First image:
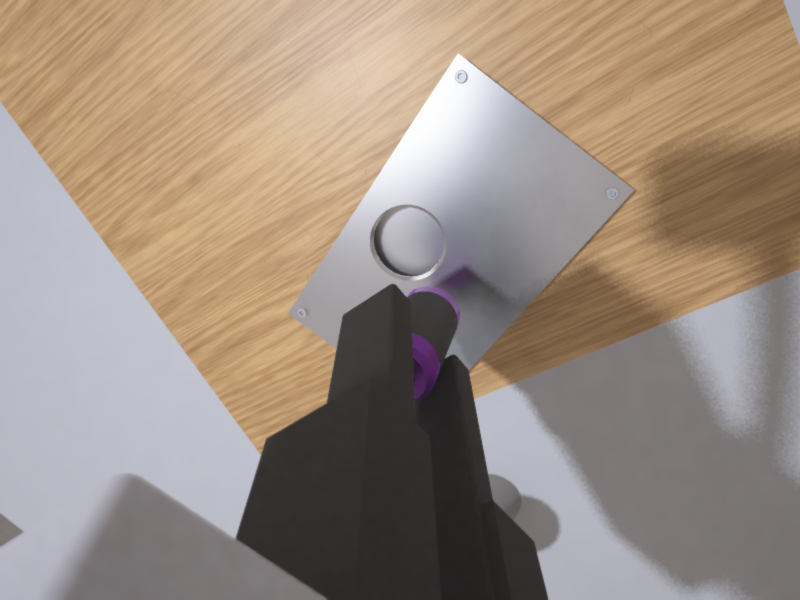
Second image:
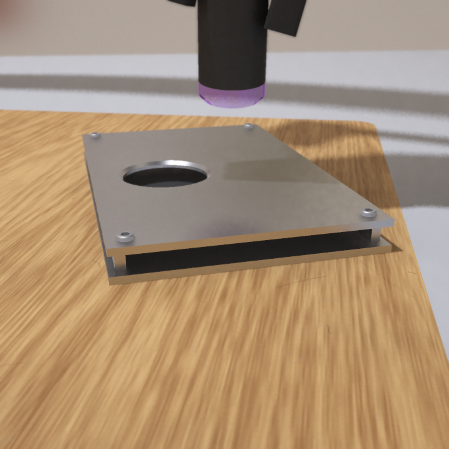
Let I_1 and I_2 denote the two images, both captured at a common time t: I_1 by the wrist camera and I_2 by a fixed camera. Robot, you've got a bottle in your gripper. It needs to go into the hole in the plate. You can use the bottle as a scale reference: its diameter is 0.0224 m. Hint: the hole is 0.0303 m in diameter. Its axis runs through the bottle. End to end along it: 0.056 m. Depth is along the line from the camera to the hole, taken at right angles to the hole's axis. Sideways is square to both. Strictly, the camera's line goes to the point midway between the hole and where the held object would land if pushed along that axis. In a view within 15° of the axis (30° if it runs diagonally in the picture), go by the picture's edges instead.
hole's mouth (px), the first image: (407, 243)
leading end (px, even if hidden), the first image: (432, 310)
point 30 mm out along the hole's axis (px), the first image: (392, 263)
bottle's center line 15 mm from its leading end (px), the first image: (421, 329)
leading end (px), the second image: (231, 99)
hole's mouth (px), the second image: (165, 173)
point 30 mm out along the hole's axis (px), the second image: (161, 88)
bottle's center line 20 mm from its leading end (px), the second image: (232, 39)
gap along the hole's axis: 26.4 mm
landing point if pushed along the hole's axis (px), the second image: (231, 174)
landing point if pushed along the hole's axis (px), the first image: (440, 288)
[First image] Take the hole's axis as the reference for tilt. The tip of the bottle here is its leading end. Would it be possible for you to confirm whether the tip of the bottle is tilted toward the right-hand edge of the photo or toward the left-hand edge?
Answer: It is tilted toward the right-hand edge.
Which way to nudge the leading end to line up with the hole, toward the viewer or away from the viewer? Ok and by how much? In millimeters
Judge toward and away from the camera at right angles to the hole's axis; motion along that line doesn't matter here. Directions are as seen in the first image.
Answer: toward, 11.0 mm
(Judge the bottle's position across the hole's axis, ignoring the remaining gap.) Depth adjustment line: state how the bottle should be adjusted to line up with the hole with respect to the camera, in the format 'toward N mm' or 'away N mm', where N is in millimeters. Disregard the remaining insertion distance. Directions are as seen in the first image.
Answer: toward 11.0 mm
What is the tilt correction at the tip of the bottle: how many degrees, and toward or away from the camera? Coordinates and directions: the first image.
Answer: 8° away from the camera
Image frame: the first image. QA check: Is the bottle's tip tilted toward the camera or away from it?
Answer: The tip is tilted 8° toward the camera.
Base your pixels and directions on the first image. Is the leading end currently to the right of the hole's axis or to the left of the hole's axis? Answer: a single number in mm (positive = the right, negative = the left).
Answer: 21.0
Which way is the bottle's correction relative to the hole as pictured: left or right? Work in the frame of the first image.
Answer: Left
